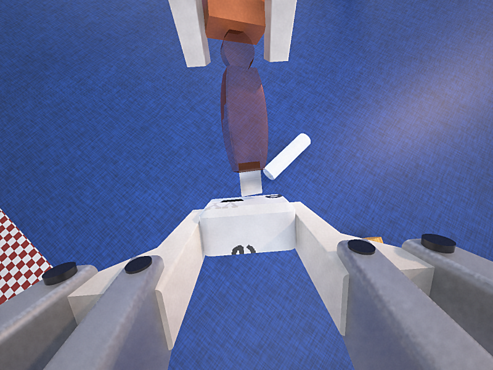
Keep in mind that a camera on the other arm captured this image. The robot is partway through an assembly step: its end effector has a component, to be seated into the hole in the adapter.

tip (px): [250, 194]
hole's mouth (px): [232, 200]
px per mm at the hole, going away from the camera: 0.7
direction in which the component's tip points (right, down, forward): [0.09, 0.98, 0.17]
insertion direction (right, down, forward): [0.07, 0.98, 0.17]
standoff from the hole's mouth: 1.8 mm
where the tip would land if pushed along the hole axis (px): [251, 198]
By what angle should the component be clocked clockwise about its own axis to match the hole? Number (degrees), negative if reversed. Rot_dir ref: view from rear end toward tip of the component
20
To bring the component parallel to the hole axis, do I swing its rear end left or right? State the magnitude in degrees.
right, 1 degree
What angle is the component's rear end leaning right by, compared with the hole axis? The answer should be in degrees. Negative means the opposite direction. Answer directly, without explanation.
-1
